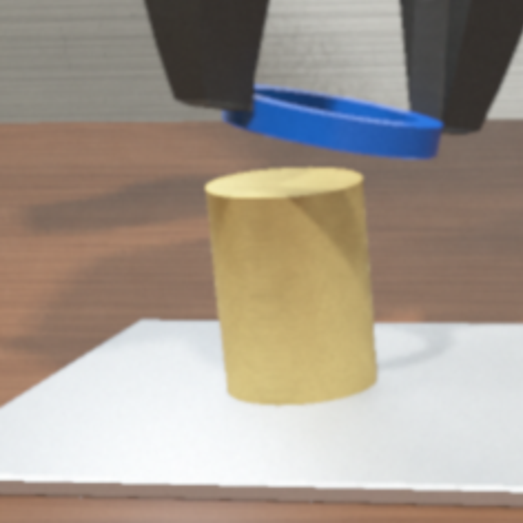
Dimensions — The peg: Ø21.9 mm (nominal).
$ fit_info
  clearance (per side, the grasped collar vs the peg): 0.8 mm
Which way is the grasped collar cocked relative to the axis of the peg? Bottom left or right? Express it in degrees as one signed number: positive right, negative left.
-14
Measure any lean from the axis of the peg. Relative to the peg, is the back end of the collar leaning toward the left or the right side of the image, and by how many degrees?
Toward the right side, 14 degrees
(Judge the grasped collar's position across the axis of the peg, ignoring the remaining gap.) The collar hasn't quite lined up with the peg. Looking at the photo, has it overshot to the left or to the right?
It has overshot to the right.
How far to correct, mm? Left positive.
6.9 mm
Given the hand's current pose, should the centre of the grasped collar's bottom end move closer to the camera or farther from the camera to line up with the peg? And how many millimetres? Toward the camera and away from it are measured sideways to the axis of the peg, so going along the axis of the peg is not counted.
farther, 2.5 mm
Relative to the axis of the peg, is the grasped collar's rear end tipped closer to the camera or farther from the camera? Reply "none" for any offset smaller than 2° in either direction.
farther
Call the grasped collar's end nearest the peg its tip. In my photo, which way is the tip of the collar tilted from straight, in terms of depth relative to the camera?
Toward the camera
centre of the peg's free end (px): (284, 182)
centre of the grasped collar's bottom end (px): (330, 137)
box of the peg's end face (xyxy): [205, 168, 362, 197]
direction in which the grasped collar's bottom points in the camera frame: [-0.19, 0.96, 0.18]
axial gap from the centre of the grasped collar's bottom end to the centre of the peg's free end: 6.4 mm
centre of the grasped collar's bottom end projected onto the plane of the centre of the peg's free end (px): (334, 182)
